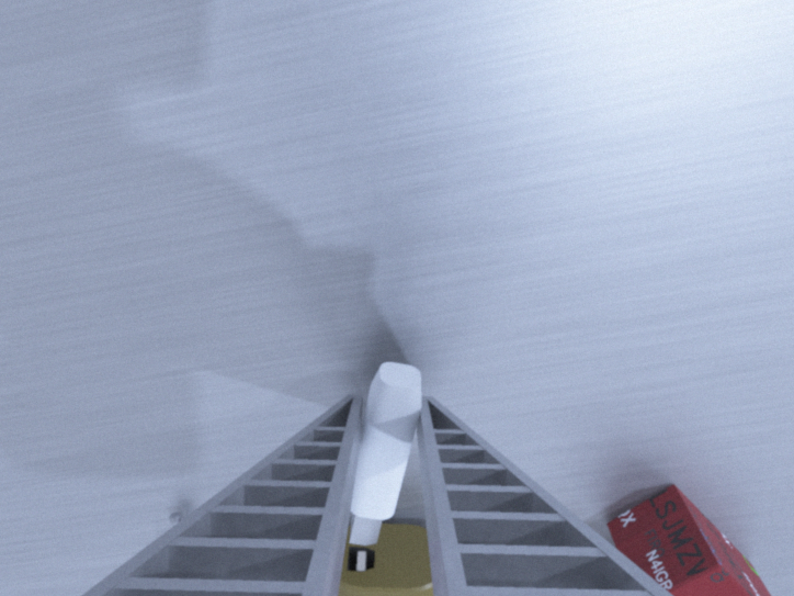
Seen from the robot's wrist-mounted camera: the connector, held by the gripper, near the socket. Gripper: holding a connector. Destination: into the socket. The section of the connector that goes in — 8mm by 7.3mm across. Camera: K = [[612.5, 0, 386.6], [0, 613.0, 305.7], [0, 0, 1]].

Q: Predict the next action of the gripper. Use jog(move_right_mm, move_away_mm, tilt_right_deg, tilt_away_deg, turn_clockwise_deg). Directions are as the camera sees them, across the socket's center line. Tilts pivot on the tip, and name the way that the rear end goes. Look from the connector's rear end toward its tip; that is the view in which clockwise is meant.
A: jog(-0.6, -0.4, -10, 0, 0)
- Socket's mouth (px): (361, 558)
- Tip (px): (363, 534)
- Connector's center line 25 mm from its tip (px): (379, 463)
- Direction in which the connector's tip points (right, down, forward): [-0.18, 0.88, 0.44]
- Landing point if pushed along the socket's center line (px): (363, 557)
